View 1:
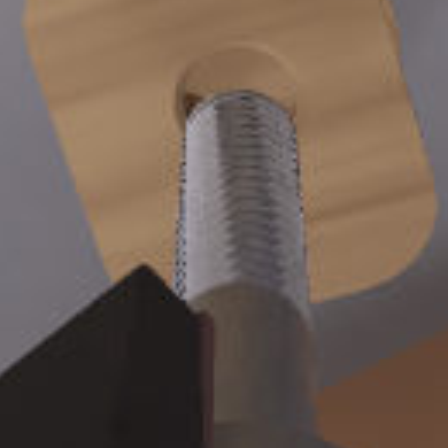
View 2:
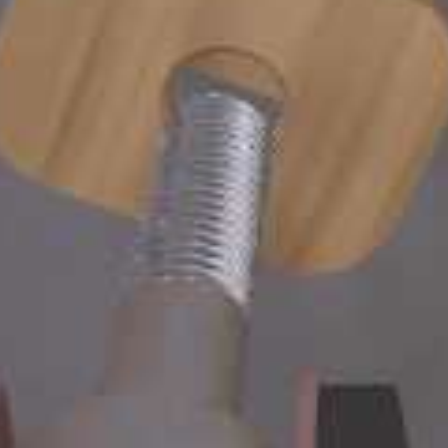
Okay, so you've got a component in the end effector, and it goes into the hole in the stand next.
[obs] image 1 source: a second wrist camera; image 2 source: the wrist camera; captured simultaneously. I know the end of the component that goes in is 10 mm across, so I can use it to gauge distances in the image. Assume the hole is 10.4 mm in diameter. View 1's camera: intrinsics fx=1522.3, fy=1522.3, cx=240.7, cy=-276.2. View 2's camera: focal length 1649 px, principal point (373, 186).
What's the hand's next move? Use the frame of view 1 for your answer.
It's lined up and straight, so push it straight in.
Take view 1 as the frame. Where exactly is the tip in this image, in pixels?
(240, 139)
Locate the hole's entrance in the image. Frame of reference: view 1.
(240, 103)
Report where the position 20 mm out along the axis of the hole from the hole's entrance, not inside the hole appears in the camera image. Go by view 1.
(239, 224)
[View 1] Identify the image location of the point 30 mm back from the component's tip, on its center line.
(240, 361)
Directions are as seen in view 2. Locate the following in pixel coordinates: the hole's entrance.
(225, 106)
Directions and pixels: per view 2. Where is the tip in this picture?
(218, 139)
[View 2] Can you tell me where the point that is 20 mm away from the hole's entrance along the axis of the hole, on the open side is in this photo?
(205, 222)
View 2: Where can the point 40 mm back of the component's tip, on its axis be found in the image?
(164, 429)
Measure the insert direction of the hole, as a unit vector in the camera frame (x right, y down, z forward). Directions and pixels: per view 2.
[0.00, -0.51, 0.86]
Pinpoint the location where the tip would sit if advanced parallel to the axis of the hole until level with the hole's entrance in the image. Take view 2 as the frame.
(224, 105)
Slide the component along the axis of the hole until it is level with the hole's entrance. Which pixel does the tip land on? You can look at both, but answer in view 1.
(240, 104)
